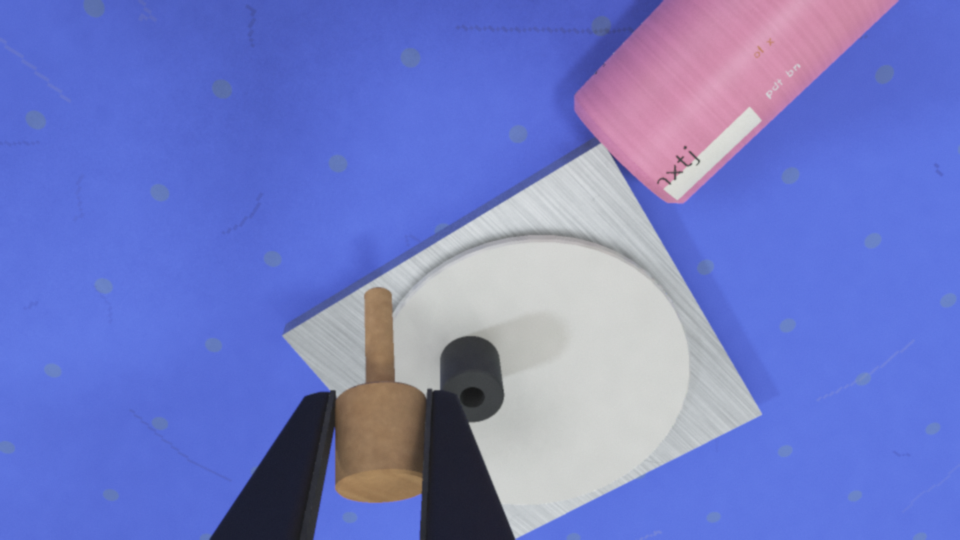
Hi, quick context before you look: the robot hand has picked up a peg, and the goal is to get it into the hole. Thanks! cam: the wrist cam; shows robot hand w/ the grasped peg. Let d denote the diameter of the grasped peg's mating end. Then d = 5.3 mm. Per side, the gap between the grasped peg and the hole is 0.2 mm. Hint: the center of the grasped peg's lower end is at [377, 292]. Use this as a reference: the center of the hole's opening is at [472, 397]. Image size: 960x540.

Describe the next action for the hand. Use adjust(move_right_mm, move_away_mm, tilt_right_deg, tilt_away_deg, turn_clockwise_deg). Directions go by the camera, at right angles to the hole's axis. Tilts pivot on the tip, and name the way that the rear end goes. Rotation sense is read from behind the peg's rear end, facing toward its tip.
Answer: adjust(19.9, 33.3, -4, -30, 0)

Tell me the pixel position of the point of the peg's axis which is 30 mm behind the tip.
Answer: [382, 440]

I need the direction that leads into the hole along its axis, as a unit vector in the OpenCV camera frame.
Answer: [-0.05, -0.45, 0.89]

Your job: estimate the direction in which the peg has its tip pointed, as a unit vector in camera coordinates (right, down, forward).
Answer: [-0.09, -0.84, 0.54]

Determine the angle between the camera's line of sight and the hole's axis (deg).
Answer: 35.4 degrees

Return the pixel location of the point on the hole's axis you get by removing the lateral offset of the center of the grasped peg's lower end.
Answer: [474, 432]

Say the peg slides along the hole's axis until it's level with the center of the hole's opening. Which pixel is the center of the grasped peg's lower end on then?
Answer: [381, 263]
